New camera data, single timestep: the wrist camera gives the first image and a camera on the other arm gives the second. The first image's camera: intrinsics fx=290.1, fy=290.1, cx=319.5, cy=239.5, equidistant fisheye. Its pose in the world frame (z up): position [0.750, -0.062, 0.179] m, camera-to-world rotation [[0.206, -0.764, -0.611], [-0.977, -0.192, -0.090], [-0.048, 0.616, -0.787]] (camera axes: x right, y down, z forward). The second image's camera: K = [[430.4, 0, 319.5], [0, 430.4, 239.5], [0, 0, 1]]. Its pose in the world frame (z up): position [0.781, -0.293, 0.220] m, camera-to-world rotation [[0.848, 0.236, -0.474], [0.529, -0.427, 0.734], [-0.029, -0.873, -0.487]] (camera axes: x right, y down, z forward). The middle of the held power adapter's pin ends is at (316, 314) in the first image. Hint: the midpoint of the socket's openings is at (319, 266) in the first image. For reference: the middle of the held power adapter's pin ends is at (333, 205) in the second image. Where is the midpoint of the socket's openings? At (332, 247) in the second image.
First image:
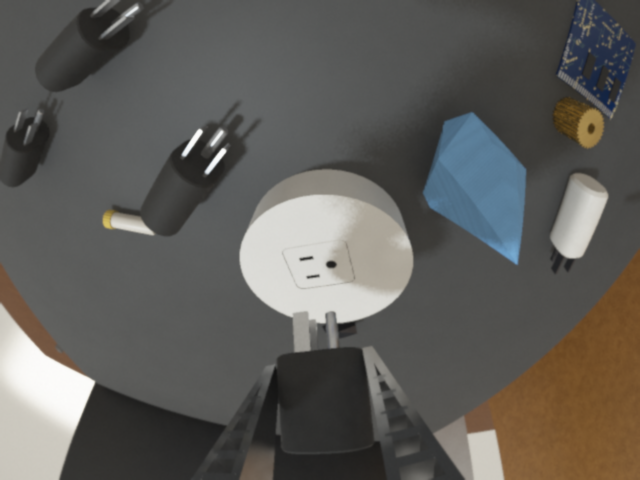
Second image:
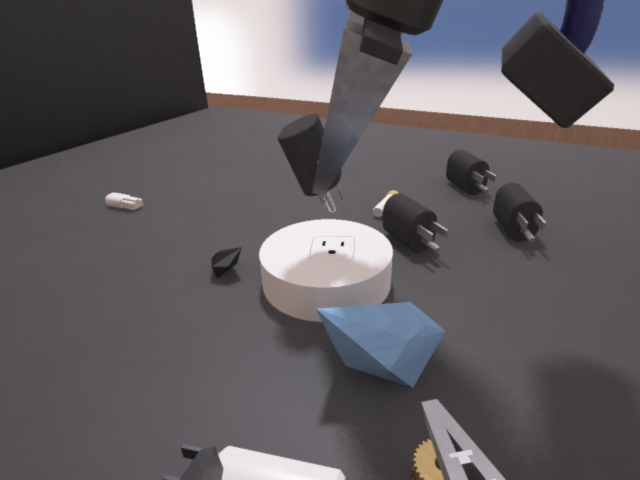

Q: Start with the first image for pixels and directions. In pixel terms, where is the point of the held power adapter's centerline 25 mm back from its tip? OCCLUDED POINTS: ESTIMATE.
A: (321, 373)

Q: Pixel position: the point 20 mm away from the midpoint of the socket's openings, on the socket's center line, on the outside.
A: (317, 296)

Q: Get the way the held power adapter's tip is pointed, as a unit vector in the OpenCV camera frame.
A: [-0.08, -0.85, 0.52]

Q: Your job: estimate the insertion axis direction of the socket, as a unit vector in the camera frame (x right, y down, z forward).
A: [0.05, -0.62, 0.79]

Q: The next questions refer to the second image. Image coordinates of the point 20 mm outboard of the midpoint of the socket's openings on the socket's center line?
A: (332, 220)

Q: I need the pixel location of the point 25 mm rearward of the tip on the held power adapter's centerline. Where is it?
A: (318, 171)

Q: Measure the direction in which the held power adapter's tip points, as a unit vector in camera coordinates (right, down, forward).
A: [0.39, 0.80, 0.45]

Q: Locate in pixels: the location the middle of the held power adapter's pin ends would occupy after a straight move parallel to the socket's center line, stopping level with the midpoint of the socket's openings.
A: (334, 248)

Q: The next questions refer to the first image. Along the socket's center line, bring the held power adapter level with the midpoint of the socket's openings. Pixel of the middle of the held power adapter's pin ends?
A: (320, 264)

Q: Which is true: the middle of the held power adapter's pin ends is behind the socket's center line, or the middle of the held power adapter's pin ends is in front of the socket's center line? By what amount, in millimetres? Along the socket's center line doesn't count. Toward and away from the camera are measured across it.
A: 1 mm in front

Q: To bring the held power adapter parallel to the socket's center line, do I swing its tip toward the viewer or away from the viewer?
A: Away

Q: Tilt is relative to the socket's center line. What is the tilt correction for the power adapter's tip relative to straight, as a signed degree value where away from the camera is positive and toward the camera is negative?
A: +20.0°

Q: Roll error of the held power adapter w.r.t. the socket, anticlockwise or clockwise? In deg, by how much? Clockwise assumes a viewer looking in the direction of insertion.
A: 0.8° clockwise

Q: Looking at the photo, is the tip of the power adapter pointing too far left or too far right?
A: It's pointing too far left.

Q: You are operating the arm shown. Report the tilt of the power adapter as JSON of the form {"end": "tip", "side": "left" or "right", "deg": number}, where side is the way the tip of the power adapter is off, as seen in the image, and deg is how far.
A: {"end": "tip", "side": "left", "deg": 8.2}

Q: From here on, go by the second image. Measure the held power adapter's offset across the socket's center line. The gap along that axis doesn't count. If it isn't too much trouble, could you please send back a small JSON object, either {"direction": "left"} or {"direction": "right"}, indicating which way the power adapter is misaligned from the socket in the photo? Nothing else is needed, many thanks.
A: {"direction": "right"}

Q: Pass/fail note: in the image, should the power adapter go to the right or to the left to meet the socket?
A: To the left
